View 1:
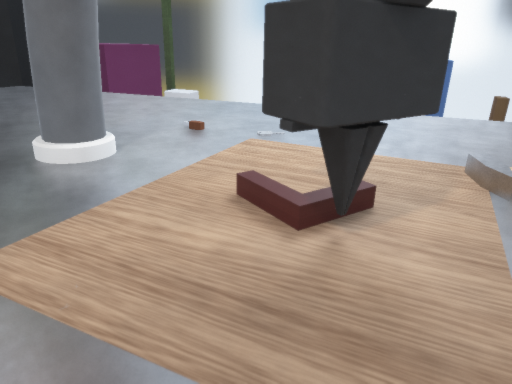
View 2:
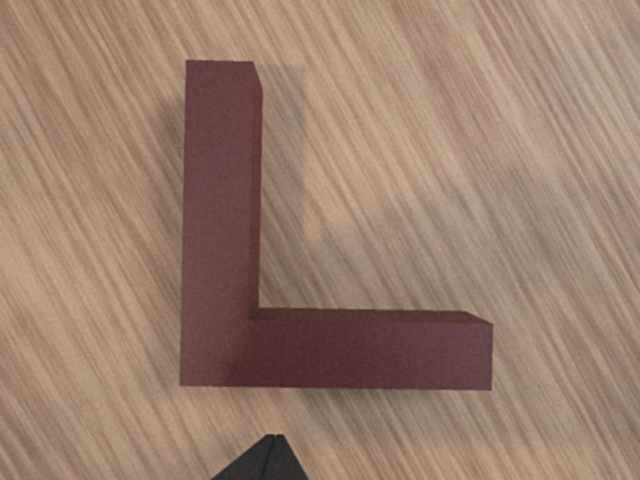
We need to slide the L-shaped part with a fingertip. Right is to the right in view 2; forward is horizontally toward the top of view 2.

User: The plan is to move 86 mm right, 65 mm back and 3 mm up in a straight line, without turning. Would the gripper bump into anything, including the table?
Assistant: No
